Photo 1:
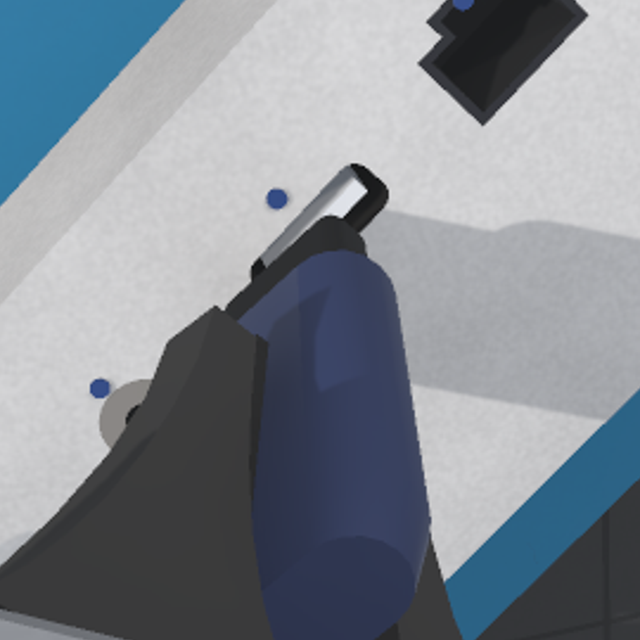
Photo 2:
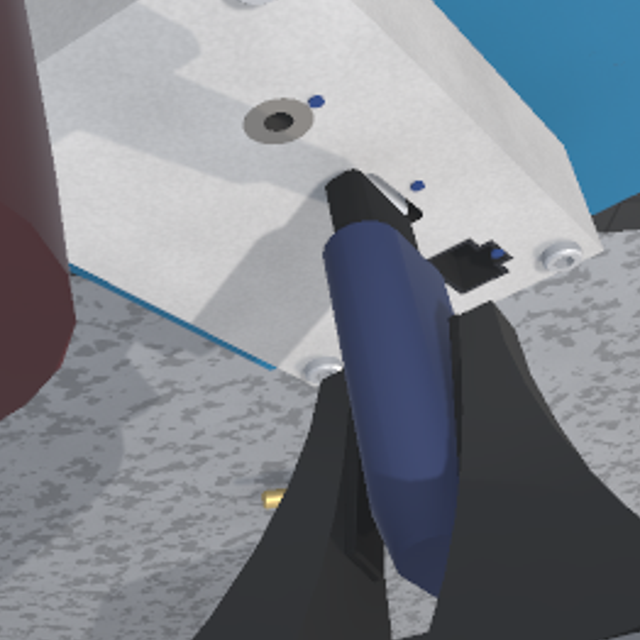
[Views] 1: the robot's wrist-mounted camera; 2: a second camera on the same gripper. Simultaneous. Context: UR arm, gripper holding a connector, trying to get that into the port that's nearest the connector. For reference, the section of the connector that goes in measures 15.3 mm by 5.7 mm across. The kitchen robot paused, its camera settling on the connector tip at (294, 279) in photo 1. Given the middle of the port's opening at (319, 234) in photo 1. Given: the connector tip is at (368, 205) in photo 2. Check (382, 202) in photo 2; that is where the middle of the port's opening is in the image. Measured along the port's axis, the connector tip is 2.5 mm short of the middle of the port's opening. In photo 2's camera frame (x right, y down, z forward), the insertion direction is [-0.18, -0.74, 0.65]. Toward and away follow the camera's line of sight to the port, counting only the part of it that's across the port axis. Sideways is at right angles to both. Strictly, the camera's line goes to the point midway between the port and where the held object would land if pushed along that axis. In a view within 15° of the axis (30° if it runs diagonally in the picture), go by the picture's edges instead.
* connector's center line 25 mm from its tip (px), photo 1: (300, 413)
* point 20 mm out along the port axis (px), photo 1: (370, 320)
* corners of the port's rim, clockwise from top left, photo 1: (353, 156), (396, 194), (286, 310), (242, 275)
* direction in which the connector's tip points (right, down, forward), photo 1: [-0.06, -0.50, 0.86]
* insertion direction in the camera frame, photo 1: [-0.25, -0.45, 0.86]
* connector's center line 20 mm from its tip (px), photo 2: (396, 316)
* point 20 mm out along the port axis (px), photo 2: (411, 327)
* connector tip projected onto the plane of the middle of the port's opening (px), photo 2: (365, 190)
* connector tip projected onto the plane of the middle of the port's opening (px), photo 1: (289, 269)
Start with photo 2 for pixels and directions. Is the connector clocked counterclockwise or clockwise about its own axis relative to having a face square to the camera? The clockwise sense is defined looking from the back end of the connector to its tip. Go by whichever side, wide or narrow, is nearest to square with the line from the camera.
counterclockwise
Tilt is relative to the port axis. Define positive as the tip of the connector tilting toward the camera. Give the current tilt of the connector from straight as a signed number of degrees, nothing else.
-11
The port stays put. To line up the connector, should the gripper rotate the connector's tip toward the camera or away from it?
Rotate the tip 11° toward the camera.
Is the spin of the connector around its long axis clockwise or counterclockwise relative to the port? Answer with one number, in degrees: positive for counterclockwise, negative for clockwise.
0
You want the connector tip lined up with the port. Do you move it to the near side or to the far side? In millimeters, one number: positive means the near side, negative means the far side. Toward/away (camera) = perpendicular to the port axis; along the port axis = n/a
-4.0
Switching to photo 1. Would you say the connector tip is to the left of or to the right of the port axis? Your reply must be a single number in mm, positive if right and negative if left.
-4.2
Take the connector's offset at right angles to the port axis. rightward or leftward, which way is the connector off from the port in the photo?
leftward
